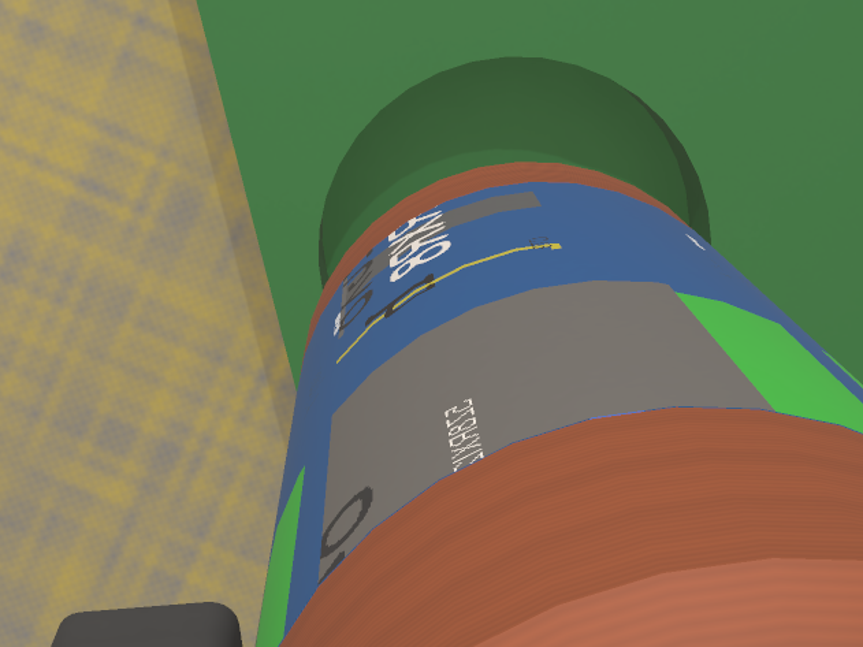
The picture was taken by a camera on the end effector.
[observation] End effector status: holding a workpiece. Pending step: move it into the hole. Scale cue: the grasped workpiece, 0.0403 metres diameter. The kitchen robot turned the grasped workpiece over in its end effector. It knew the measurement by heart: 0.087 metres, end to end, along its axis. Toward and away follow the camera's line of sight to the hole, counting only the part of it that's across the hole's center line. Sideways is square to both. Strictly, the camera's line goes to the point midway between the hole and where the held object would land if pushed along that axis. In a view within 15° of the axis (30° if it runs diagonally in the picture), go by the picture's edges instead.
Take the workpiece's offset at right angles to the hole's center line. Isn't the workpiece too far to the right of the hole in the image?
No
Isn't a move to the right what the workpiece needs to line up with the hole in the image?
Yes
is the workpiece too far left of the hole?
yes
